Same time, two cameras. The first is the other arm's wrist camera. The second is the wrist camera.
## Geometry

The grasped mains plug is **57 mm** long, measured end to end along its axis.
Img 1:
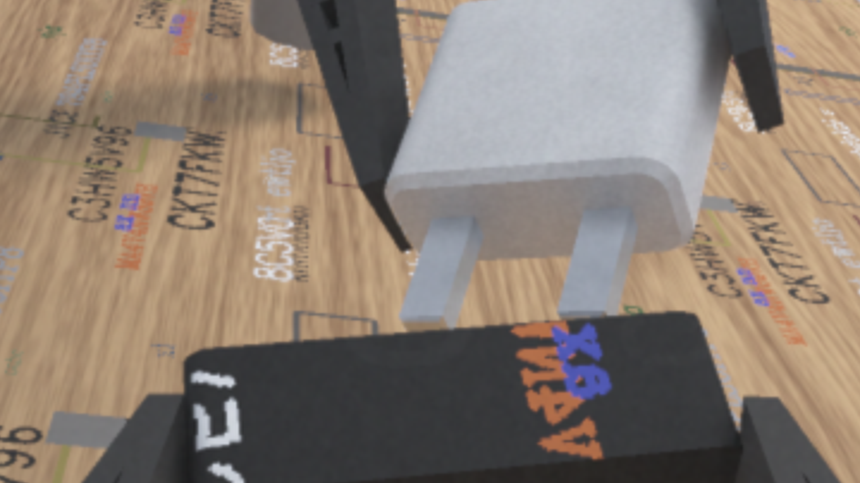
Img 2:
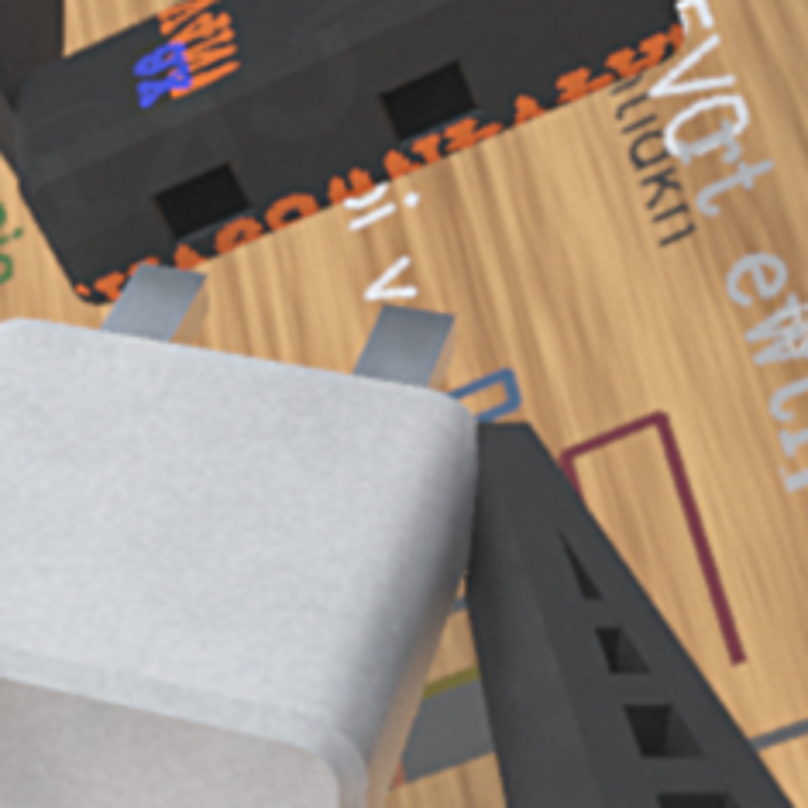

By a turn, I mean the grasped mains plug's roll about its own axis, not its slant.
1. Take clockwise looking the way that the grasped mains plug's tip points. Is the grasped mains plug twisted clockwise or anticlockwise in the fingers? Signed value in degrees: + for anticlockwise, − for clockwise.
1
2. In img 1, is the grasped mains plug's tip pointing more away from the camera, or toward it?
Toward
